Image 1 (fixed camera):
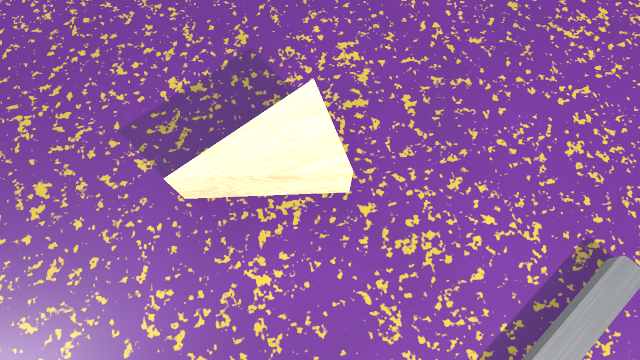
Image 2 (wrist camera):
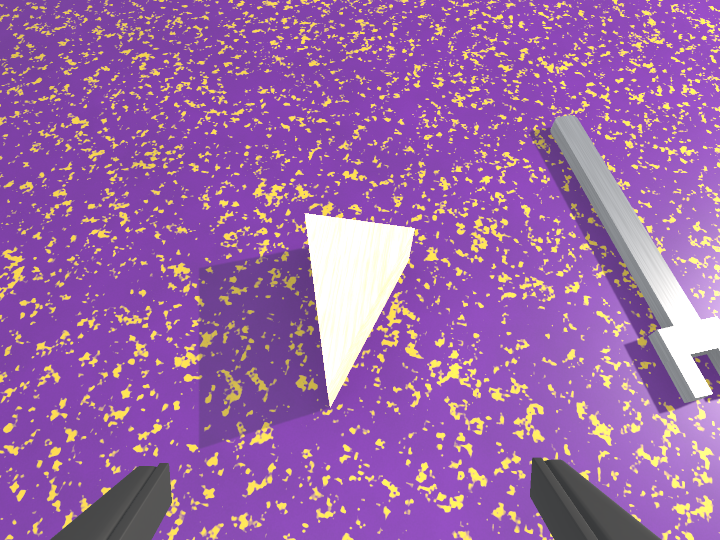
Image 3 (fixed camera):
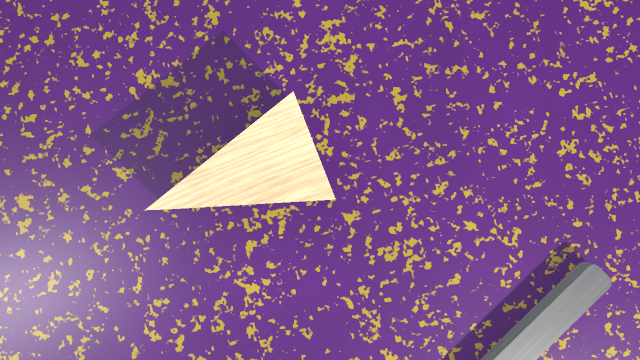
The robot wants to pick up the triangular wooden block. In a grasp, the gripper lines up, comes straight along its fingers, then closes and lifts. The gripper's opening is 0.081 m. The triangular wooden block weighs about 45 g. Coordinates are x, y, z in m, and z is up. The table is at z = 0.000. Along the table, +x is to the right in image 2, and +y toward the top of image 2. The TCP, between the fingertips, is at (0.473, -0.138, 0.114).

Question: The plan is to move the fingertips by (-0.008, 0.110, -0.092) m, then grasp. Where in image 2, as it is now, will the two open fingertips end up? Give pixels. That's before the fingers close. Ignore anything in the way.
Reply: (255, 263) and (419, 262)

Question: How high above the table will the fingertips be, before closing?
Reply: 0.023 m

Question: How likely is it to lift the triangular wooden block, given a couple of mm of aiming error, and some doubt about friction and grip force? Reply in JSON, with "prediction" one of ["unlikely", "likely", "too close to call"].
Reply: {"prediction": "likely"}

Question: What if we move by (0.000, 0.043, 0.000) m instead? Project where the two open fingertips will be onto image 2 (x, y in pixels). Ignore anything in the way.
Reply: (201, 308) and (503, 305)
